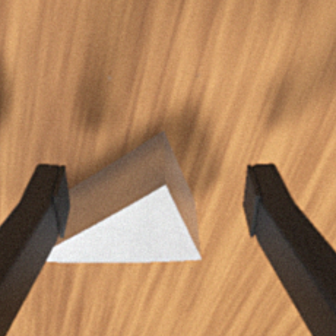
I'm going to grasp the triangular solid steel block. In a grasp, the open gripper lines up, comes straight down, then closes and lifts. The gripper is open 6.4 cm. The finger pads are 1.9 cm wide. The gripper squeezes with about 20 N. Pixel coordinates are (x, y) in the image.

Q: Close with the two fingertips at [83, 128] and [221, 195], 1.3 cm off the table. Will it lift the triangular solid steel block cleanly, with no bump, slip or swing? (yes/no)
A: no
